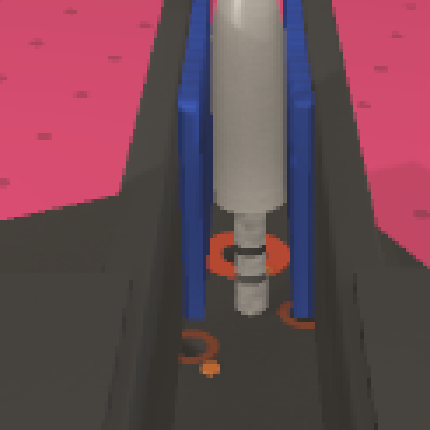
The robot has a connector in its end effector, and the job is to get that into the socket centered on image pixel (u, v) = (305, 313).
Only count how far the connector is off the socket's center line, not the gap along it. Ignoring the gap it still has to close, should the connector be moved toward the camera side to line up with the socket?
No
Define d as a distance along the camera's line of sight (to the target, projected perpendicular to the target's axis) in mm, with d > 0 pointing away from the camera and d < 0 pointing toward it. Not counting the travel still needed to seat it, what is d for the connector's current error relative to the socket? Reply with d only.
-2
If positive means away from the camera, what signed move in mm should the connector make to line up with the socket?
+2 mm
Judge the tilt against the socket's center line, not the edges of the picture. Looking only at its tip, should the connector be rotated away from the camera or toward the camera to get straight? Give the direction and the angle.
Away from the camera, 3°
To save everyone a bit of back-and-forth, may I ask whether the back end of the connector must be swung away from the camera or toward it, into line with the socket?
Toward
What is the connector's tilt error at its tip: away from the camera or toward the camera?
The tip is off by 3° toward the camera.
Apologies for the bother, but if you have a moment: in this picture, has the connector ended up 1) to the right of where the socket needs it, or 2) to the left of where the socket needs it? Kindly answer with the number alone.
2
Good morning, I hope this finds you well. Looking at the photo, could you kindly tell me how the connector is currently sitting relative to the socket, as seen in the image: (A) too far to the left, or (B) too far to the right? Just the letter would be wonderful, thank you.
A
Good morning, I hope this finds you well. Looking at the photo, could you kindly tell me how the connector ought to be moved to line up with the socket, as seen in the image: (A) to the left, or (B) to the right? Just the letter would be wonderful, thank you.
B
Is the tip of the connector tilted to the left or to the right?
The tip is tilted to the right.
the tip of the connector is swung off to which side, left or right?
right
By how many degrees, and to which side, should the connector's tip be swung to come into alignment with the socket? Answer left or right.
2 degrees, left
